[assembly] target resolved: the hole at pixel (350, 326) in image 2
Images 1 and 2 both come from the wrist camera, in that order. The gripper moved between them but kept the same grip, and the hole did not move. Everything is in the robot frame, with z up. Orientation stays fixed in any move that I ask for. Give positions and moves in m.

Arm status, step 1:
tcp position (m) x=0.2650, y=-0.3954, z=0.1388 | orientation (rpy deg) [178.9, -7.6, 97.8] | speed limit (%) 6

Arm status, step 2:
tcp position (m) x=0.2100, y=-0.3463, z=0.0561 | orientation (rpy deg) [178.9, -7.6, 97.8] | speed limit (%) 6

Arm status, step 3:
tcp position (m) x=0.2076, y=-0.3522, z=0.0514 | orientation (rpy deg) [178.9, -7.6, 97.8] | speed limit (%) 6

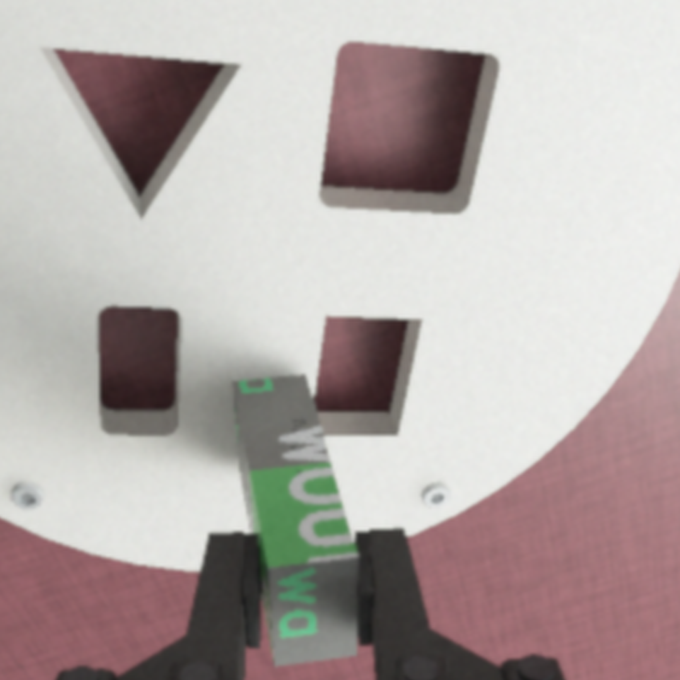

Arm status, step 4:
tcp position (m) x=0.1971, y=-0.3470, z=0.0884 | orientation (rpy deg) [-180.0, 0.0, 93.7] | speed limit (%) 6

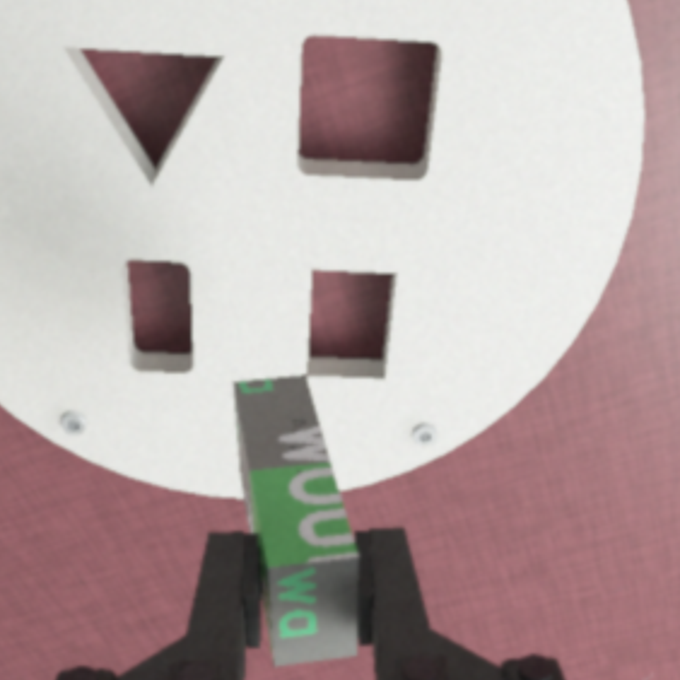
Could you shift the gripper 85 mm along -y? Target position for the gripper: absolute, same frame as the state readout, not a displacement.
x=0.1971, y=-0.4320, z=0.0884
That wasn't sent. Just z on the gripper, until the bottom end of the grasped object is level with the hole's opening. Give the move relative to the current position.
x=0.0000, y=0.0000, z=-0.0390
